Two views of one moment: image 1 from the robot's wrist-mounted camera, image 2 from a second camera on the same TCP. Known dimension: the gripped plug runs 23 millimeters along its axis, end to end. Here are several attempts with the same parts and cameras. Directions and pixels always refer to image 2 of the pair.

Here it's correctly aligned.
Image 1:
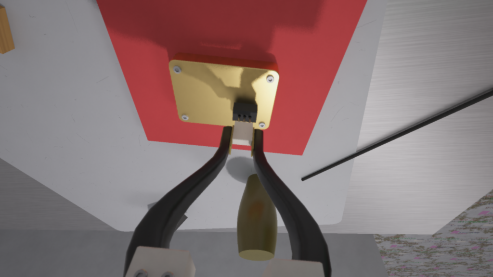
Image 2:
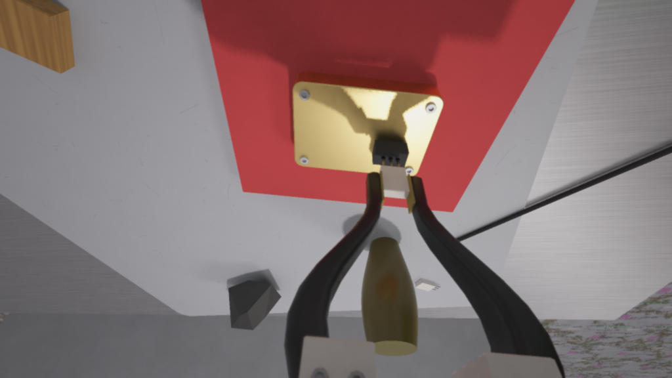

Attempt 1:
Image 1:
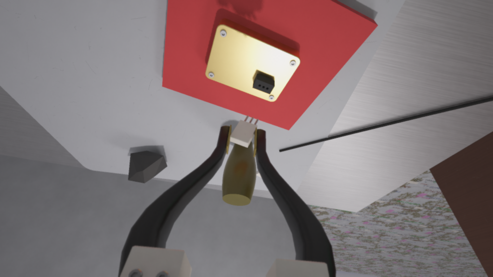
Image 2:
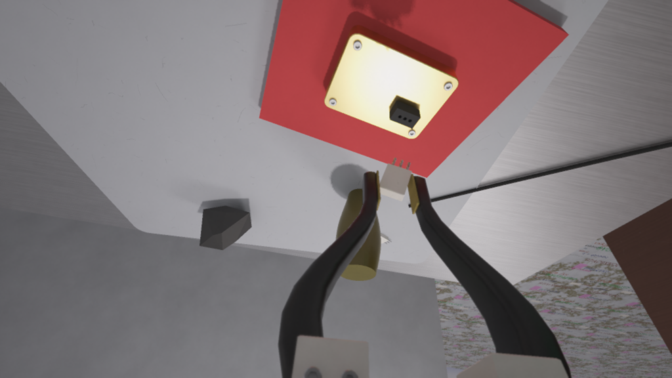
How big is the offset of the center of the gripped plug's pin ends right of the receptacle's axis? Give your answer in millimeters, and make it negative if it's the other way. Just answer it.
-3.5
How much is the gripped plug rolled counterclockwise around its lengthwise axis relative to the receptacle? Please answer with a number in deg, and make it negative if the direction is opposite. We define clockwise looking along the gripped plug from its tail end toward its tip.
17
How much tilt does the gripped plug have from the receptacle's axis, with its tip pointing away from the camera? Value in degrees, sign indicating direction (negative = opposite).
8
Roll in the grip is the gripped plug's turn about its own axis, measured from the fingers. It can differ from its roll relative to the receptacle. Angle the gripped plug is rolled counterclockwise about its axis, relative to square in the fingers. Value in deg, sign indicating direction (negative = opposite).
0

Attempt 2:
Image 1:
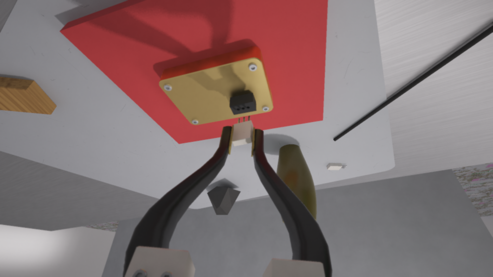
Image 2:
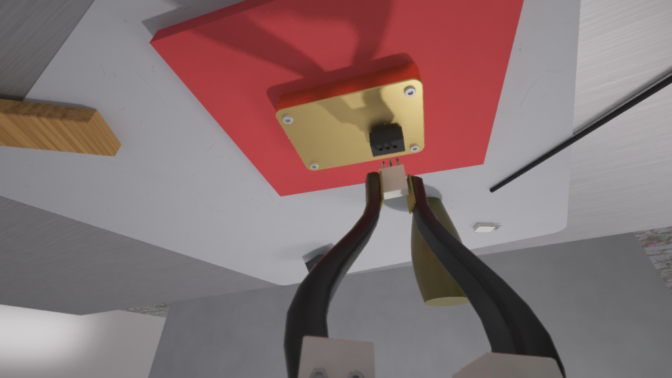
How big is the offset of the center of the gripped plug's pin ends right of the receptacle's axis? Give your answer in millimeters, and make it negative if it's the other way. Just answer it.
0.3
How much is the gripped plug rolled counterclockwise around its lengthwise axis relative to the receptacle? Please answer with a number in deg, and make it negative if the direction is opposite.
3
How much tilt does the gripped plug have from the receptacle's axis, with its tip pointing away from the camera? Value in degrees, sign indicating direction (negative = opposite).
14
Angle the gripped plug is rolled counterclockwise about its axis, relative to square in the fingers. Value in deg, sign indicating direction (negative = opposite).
23

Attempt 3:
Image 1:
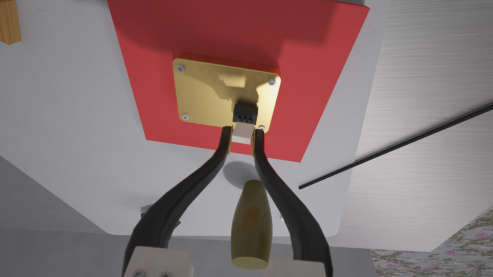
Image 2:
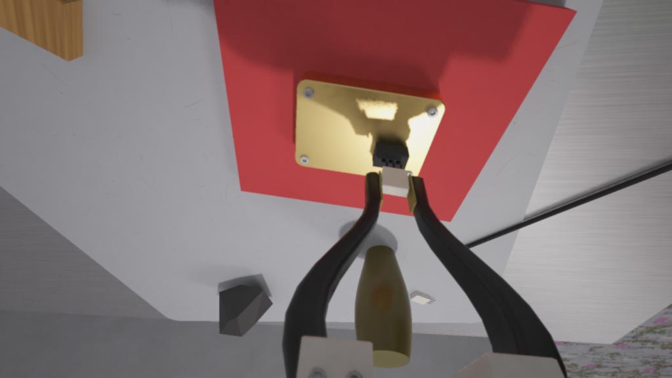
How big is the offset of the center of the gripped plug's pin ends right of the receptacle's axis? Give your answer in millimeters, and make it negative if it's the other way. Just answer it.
1.3
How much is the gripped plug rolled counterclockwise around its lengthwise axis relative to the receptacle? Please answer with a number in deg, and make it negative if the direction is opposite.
2
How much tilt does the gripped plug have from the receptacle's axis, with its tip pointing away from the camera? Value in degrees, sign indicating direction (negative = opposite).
8
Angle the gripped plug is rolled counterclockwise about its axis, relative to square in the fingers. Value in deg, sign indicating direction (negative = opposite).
-1

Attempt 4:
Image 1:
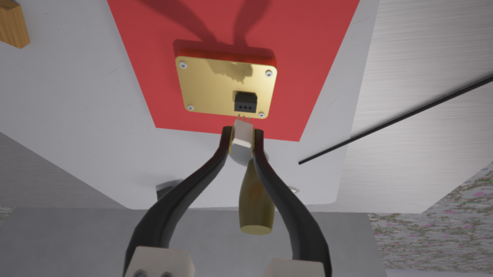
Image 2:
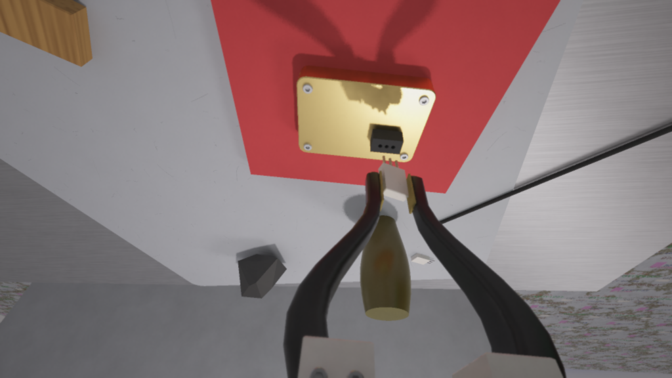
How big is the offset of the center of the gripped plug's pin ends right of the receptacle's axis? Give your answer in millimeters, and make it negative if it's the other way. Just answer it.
1.1
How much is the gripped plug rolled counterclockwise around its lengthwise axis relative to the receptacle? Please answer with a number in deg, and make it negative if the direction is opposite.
-19
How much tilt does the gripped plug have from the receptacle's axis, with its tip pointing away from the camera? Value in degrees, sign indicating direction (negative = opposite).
1
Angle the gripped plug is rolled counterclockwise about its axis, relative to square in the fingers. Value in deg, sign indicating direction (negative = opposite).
-19
